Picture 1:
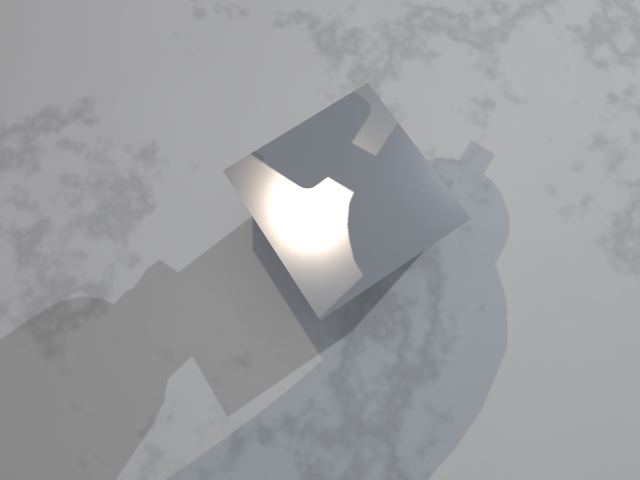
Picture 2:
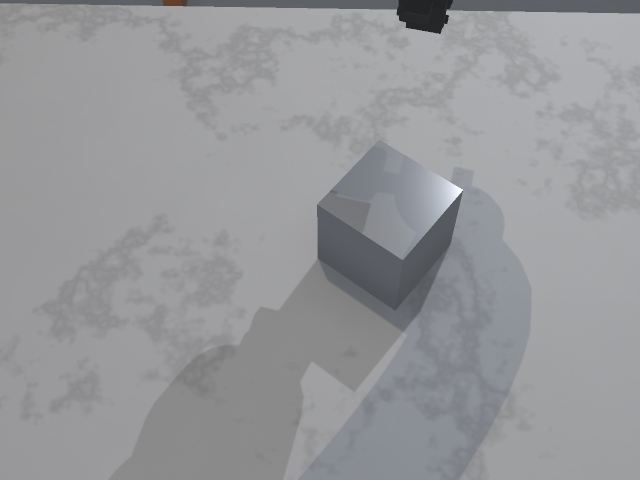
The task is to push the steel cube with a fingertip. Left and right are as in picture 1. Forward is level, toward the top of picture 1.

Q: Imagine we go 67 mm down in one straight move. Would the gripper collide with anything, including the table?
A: No.
